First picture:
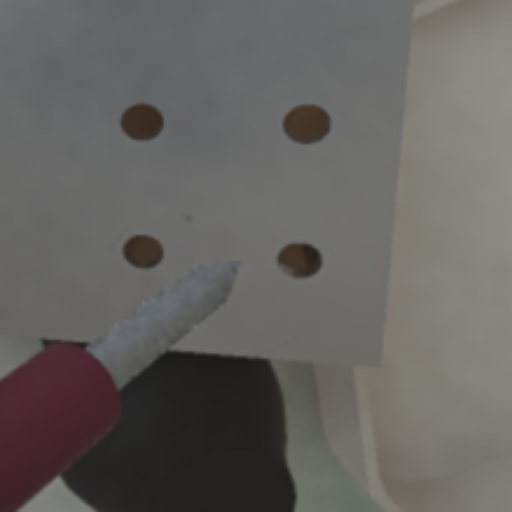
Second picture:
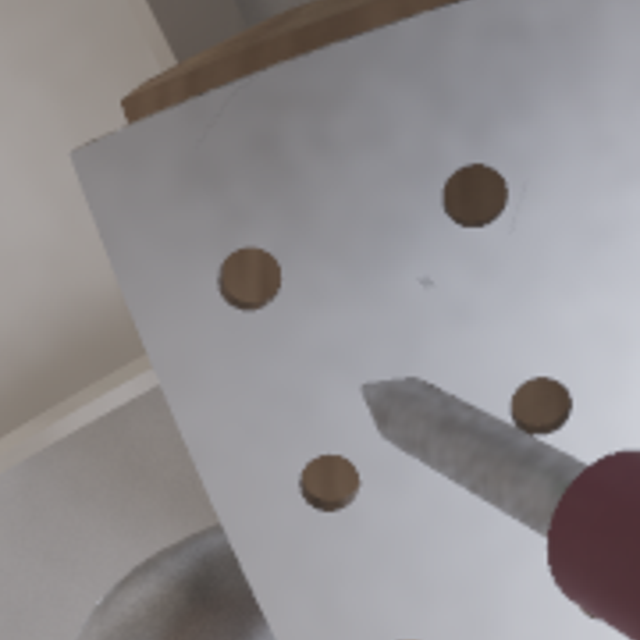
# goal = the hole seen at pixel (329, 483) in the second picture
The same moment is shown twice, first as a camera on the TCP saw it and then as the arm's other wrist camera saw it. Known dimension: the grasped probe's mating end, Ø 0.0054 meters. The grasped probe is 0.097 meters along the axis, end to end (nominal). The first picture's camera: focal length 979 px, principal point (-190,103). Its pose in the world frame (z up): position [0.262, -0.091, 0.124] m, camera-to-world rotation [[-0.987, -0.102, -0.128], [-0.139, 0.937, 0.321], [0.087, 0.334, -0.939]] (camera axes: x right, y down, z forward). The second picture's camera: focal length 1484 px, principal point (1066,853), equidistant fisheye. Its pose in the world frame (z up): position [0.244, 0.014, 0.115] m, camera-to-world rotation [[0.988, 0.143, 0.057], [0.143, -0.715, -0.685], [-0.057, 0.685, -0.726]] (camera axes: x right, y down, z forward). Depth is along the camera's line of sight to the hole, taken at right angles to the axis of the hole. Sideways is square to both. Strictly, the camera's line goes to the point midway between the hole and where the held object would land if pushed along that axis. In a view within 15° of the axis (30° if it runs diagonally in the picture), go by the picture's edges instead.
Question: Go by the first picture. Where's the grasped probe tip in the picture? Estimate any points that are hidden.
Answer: (237,262)

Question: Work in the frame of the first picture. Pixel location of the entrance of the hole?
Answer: (307,124)

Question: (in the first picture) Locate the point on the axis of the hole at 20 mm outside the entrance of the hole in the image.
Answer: (326,189)

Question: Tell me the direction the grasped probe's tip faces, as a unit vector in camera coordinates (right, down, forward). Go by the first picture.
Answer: [0.72, -0.24, 0.65]

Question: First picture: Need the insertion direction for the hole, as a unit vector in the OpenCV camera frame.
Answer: [0.33, -0.36, 0.87]

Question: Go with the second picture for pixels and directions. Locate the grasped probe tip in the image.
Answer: (364,388)

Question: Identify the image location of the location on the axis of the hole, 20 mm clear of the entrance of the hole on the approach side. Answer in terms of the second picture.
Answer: (315,580)

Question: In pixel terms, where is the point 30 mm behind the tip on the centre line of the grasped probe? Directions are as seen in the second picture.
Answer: (552,493)

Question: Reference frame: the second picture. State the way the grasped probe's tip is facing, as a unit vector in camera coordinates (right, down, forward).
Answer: [-0.74, -0.45, 0.49]

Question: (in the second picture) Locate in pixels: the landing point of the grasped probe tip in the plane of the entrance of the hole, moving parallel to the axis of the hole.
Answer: (374,327)

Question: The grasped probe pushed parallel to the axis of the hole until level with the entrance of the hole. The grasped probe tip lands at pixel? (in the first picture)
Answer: (231,205)

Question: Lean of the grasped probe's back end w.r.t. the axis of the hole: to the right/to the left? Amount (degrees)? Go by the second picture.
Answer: right, 26 degrees

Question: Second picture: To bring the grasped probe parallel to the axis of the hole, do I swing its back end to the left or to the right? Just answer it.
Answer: left

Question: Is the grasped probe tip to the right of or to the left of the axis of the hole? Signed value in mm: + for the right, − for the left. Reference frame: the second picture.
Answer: 2

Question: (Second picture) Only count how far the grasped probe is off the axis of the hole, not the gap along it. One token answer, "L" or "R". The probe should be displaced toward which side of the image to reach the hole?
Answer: L

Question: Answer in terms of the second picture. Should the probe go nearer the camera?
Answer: No

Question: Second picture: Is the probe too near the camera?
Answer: Yes

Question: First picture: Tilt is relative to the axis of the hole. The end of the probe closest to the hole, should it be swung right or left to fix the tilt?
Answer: It should be swung left.

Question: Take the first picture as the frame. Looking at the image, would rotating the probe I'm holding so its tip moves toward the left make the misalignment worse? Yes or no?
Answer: No
